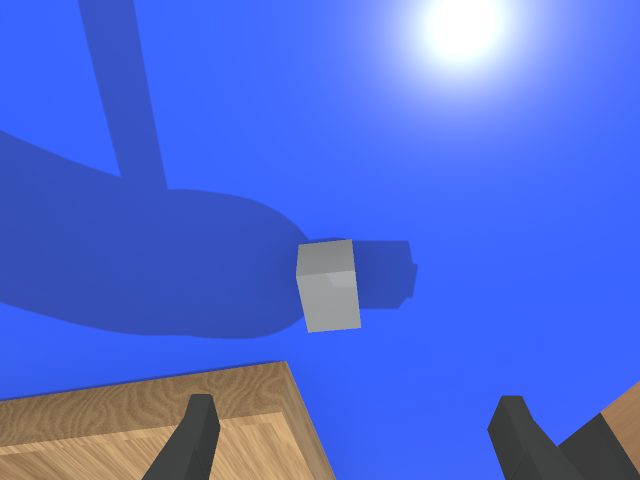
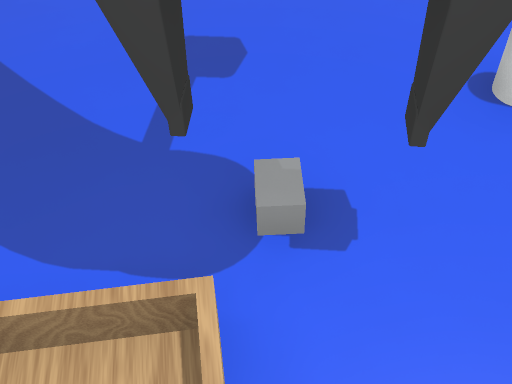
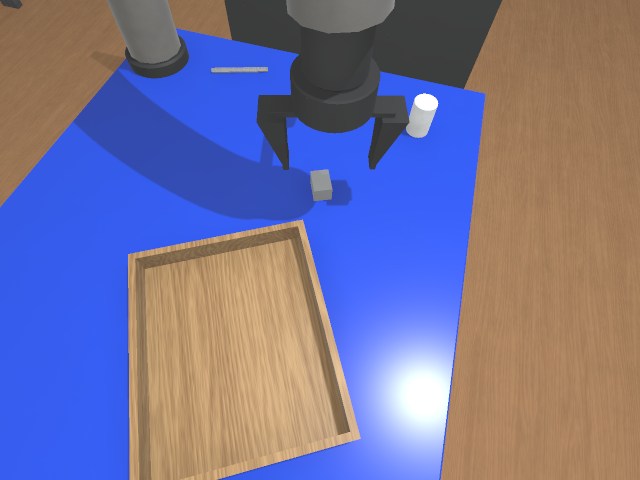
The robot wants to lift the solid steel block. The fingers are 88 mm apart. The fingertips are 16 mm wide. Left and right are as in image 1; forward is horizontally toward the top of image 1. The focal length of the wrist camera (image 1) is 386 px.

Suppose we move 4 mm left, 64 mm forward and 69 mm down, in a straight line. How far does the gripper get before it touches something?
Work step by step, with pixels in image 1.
Path of the gripper's tip: (354, 411) to (340, 140)
Height above the table: 62 mm to -8 mm
After 84 mm, a finger hits the table at (484, 143).
Answer: About 84 mm
